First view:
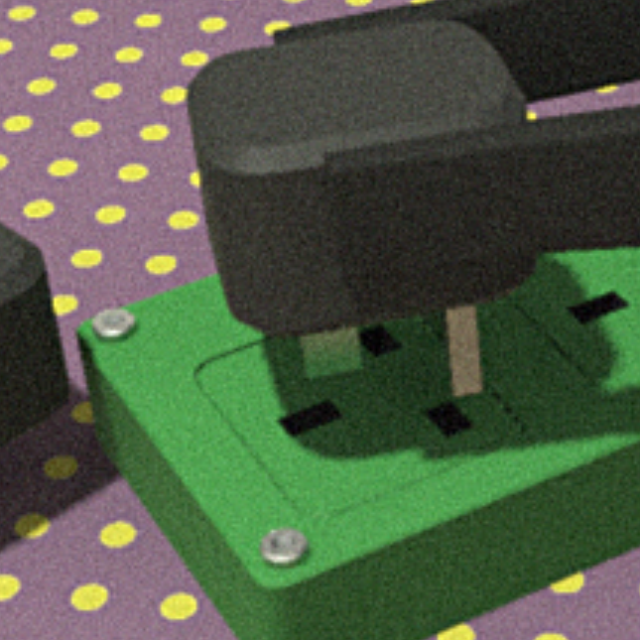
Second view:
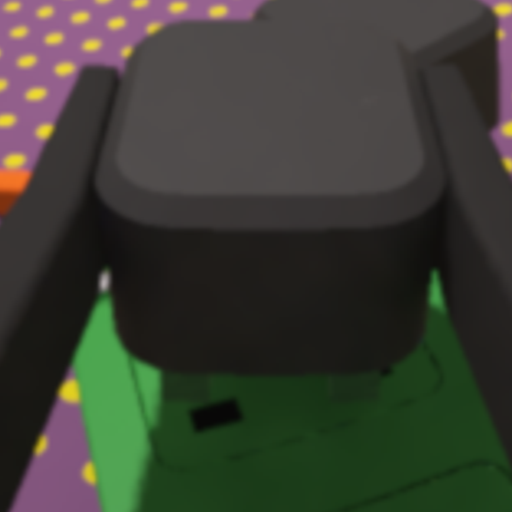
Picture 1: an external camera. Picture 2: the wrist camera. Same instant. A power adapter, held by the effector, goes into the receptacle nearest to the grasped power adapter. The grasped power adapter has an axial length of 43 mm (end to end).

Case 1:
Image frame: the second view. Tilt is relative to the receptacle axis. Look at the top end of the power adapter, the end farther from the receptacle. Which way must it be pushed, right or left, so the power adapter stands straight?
Left
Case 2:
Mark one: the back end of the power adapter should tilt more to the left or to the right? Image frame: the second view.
left
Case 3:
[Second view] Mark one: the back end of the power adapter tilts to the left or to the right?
right
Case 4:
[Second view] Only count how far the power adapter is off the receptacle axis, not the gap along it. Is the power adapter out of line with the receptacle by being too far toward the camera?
Yes
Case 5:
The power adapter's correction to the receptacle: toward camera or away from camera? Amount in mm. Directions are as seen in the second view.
Away from camera, 4.6 mm.
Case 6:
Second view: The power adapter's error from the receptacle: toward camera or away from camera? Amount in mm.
Toward camera, 4.6 mm.
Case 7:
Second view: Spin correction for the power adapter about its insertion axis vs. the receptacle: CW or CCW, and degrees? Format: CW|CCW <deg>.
CCW 16
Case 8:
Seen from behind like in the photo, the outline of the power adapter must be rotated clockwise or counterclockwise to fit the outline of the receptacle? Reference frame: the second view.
counterclockwise
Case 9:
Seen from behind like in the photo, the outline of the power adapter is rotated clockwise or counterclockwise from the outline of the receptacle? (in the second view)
clockwise
